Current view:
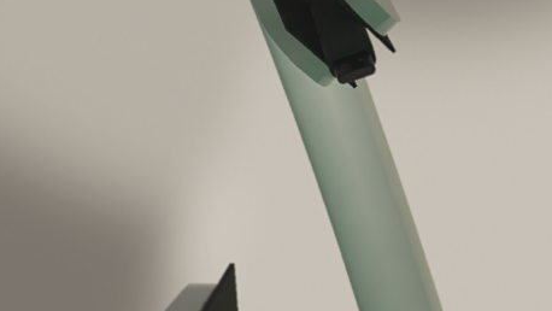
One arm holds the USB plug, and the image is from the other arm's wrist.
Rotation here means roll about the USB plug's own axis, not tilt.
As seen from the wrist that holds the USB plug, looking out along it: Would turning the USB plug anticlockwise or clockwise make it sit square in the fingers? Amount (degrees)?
Clockwise, 26°
